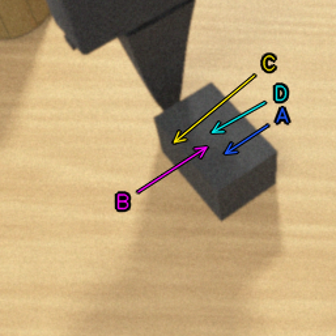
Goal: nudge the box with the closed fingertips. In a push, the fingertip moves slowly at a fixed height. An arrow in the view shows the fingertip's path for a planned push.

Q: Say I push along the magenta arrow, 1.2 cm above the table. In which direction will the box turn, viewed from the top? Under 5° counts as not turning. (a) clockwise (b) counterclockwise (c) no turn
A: a
